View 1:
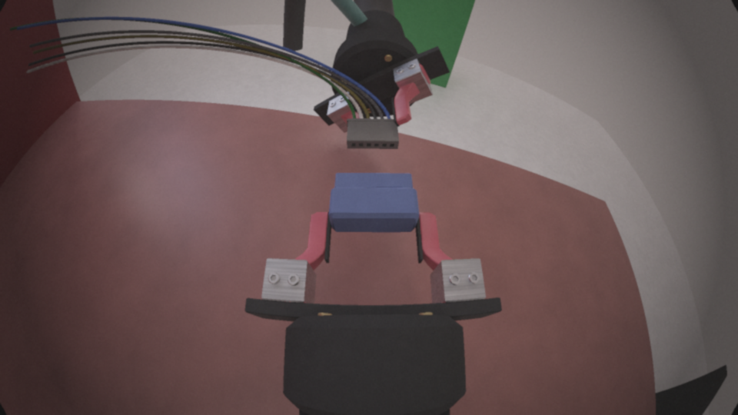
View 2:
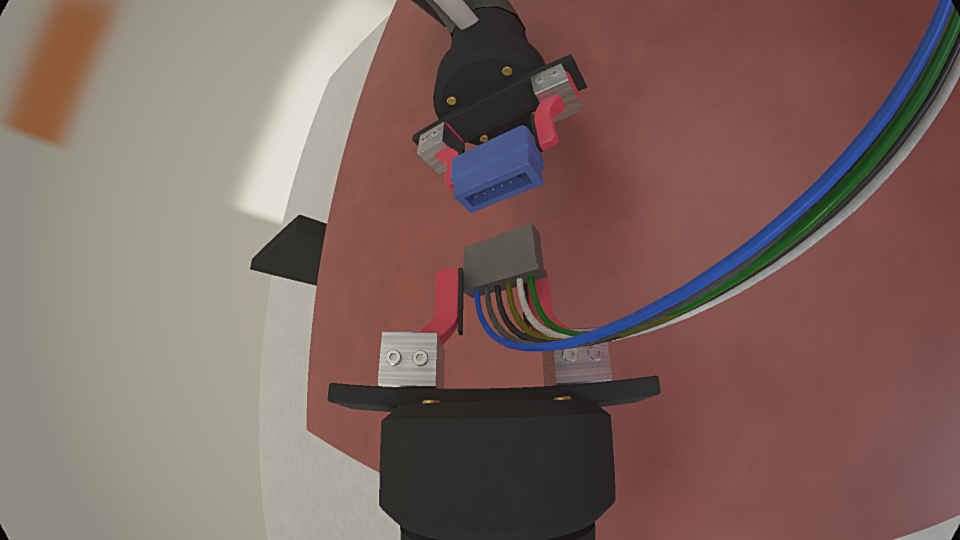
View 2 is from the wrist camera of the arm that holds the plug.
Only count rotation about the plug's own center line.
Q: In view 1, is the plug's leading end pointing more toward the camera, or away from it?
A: toward

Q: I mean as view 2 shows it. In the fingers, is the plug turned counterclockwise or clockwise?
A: counterclockwise
